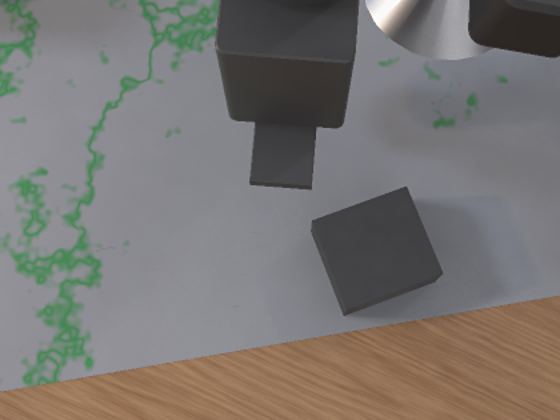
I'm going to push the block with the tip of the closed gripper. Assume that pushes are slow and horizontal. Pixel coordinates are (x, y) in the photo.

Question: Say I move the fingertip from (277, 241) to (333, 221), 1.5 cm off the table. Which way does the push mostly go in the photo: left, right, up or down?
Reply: right

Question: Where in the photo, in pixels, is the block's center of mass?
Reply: (374, 251)

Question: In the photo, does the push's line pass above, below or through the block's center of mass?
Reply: Above it

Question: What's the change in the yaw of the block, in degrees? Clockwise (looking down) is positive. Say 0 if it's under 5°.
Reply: 30
